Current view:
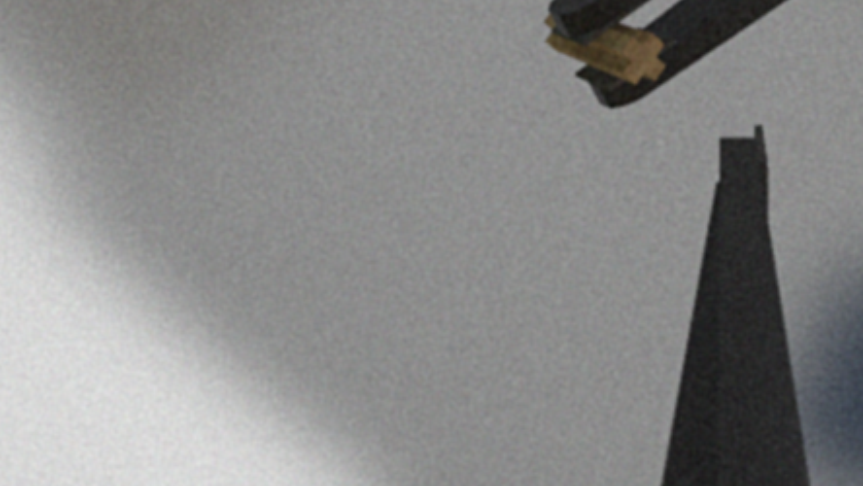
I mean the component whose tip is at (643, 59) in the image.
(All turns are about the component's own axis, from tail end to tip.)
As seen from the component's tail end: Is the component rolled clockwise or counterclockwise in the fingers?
clockwise
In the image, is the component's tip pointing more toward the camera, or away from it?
toward
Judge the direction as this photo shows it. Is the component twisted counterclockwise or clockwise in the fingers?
counterclockwise
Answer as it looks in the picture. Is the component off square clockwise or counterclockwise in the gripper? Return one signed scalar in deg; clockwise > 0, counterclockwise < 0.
-20
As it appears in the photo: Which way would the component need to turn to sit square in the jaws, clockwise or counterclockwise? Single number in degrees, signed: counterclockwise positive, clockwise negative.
-20
